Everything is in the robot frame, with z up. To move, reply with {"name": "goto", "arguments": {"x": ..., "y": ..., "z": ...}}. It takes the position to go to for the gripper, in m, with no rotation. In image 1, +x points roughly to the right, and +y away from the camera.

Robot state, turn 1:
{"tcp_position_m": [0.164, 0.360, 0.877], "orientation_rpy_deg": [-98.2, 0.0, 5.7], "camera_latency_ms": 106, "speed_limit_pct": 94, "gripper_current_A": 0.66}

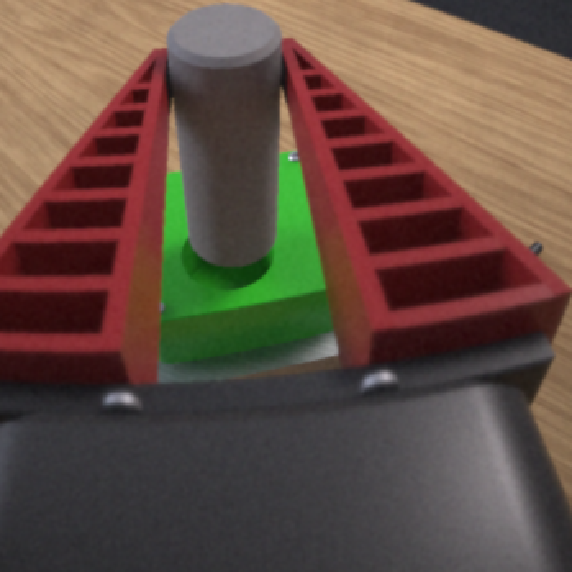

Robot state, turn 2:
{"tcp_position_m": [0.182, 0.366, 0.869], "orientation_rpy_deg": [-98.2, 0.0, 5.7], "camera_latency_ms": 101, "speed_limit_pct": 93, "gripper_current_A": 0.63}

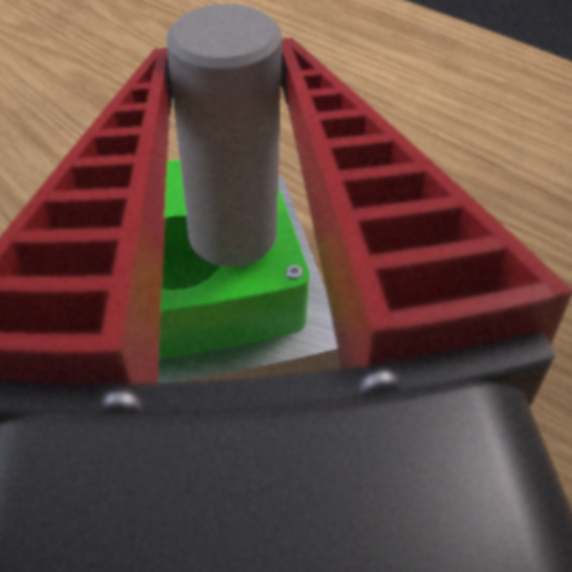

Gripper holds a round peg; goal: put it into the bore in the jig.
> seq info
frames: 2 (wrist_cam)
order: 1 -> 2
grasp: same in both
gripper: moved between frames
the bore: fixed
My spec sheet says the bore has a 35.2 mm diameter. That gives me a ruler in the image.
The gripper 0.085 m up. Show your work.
Now at [0.182, 0.366, 0.869]
Move by [0.000, 0.000, 0.085]
x: 0.182 + 0.000 = 0.182
y: 0.366 + 0.000 = 0.366
z: 0.869 + 0.085 = 0.954
Final answer: {"name": "goto", "arguments": {"x": 0.182, "y": 0.366, "z": 0.954}}
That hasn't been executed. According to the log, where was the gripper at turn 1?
[0.164, 0.360, 0.877]
